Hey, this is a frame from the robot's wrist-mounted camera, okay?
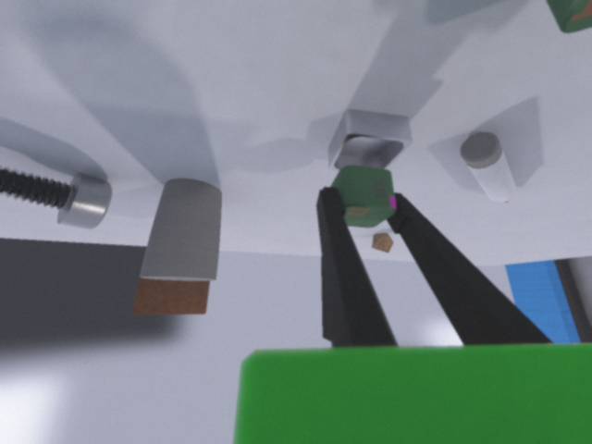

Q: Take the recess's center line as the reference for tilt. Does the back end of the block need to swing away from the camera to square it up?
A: Yes

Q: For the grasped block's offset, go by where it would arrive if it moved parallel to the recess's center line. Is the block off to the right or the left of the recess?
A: It's off to the left.

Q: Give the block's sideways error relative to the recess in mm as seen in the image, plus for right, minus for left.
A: -4.9 mm
